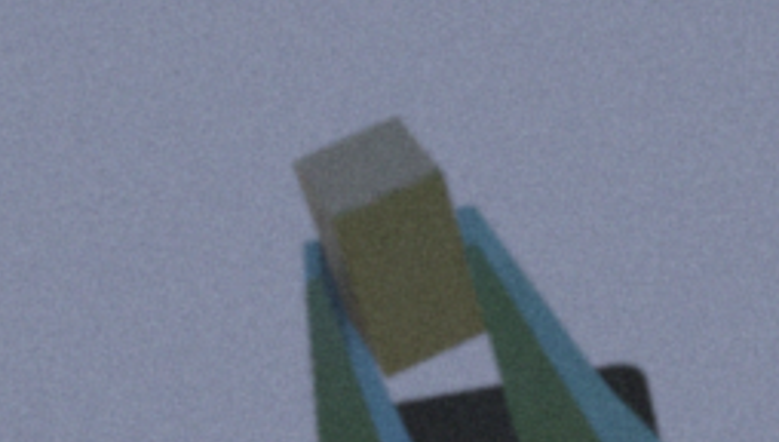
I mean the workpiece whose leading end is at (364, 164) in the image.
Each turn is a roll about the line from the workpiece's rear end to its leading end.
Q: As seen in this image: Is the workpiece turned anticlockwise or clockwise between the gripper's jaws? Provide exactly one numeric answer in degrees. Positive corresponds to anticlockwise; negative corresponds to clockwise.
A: 19
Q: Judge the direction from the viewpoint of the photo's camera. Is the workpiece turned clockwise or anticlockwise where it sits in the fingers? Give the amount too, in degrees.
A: anticlockwise, 19°
